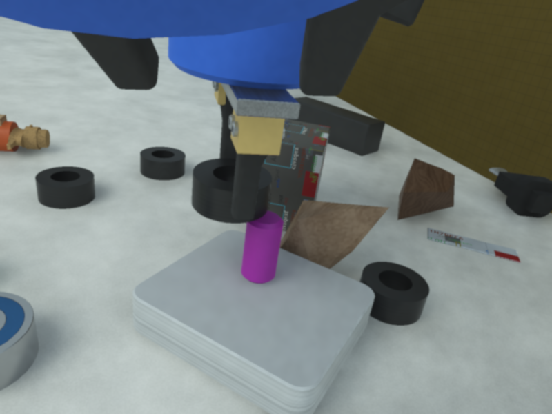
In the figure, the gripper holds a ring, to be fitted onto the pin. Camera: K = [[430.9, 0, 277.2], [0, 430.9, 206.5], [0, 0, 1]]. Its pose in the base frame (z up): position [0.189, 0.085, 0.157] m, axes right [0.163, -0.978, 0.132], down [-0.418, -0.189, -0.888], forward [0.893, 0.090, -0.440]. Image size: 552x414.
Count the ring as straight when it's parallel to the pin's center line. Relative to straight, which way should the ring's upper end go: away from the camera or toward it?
Its upper end should go away from the camera.
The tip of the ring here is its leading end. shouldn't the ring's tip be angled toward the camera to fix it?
yes
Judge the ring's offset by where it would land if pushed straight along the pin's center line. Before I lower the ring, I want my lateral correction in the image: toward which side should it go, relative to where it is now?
The right.
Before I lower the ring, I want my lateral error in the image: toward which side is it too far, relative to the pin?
The left.
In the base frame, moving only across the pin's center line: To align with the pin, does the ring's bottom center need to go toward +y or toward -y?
-y
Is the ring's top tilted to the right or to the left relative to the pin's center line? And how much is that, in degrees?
0°
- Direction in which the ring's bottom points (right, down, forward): [-0.13, 0.87, 0.47]
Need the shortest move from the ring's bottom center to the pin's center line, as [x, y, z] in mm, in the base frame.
[-4.9, -19.8, 0.0]
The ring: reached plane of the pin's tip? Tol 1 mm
Yes
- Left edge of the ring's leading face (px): (191, 199)
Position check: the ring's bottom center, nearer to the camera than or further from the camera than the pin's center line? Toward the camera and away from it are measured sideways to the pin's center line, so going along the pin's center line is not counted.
Further
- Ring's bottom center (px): (230, 204)
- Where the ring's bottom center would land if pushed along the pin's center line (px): (229, 205)
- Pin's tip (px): (265, 217)
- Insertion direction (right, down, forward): [-0.13, 0.89, 0.44]
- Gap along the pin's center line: 0.8 mm
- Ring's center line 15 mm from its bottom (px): (232, 177)
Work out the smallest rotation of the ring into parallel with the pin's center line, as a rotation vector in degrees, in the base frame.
[0, 2, 0]
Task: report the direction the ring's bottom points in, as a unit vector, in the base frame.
[0.03, 0.01, -1.00]
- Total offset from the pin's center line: 20.4 mm
